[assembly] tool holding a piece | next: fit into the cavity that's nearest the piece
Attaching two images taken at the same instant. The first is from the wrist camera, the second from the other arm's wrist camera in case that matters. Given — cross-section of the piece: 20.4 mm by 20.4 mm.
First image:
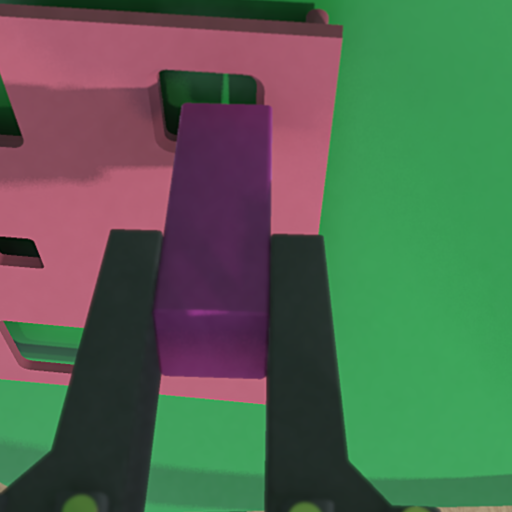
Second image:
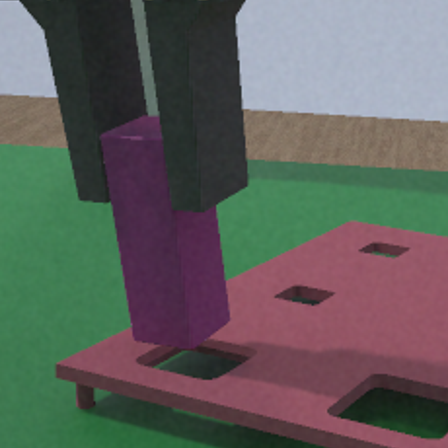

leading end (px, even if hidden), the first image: (227, 139)
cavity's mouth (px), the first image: (207, 116)
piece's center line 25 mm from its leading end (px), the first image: (221, 213)
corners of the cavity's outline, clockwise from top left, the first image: (154, 74), (255, 81), (255, 153), (163, 146)
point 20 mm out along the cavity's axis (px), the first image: (195, 179)
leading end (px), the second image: (182, 331)
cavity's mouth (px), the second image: (197, 356)
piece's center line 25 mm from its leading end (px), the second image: (171, 249)
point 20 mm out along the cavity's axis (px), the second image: (198, 289)
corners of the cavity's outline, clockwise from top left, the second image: (139, 361), (186, 336), (253, 351), (209, 378)
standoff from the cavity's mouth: 6.2 mm
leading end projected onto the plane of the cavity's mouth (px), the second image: (182, 351)
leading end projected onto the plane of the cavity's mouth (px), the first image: (230, 120)
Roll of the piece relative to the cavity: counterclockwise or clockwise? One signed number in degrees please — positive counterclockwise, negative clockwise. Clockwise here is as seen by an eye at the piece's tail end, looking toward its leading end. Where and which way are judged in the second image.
0
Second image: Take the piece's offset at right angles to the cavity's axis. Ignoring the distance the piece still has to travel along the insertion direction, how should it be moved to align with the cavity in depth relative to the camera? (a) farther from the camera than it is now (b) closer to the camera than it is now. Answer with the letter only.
b
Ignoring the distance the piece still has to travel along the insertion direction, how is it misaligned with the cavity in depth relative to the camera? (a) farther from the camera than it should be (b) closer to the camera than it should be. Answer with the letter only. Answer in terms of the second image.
a
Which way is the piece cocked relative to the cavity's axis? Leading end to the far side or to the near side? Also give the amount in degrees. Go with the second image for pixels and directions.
4° to the far side
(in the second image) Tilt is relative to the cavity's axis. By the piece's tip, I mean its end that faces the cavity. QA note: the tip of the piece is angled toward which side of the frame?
Right
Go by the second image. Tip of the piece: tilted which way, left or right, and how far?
8° to the right
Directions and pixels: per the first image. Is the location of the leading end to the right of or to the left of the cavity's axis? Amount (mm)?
5.6 mm right
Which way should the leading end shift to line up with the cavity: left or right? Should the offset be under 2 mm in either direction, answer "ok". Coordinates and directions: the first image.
left
